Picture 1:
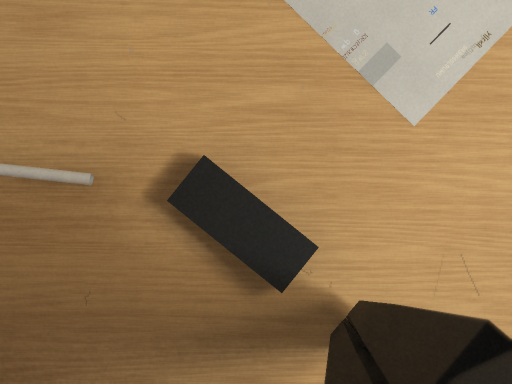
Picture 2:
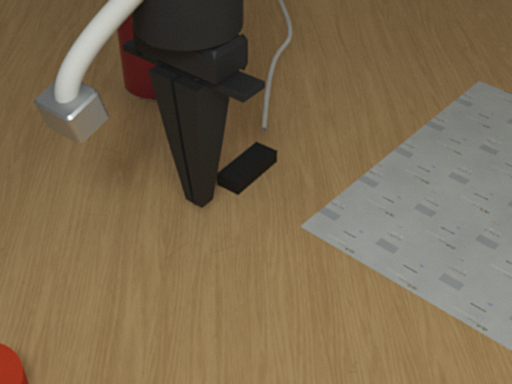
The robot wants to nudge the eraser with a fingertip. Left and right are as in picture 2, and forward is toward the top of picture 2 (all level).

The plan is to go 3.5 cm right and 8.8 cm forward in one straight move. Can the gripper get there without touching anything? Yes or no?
No
